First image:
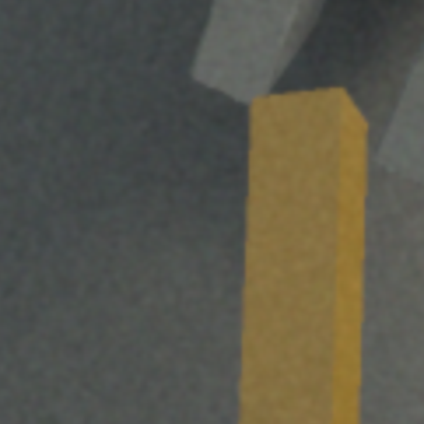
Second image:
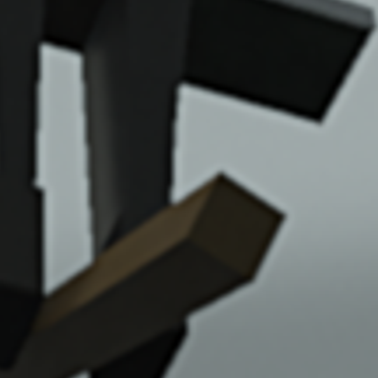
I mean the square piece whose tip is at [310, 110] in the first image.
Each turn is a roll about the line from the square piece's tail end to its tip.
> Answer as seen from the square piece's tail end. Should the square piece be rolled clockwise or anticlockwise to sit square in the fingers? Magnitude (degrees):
clockwise, 18°
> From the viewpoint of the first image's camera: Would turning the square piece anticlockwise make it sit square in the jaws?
no
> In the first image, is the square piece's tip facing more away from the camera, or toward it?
away
